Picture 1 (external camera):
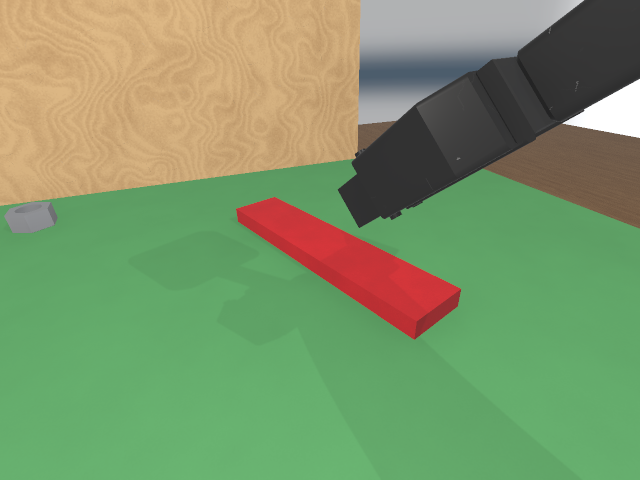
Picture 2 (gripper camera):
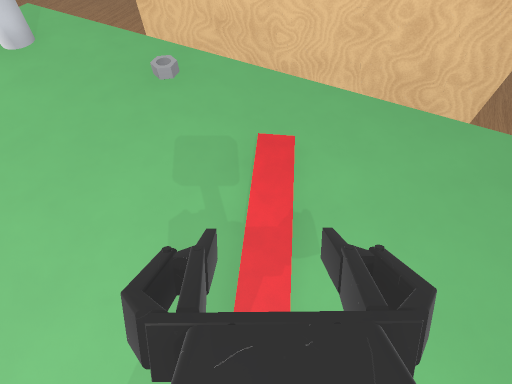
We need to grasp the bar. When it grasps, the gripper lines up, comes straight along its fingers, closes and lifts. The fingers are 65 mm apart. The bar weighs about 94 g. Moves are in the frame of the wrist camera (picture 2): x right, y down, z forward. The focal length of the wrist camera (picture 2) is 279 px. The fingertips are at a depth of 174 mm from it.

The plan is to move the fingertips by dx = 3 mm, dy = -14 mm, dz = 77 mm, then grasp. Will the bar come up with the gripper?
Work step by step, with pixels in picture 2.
Open fingertips: [232, 212] and [304, 212]
Their height above the table: 16 mm
Way in: clear.
The fingers overlap it by 8 mm from their tips.
Width at the pads: 41 mm
Once gripped, the pads press on it about 10° from head-on.
Weight: about 94 g
Center of mass: [270, 212]
The pads can hold that.
Answer: Yes

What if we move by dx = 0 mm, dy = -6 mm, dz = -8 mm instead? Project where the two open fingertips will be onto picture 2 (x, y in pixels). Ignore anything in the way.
[215, 237] and [324, 236]

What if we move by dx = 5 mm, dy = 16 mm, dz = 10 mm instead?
[226, 266] and [324, 265]
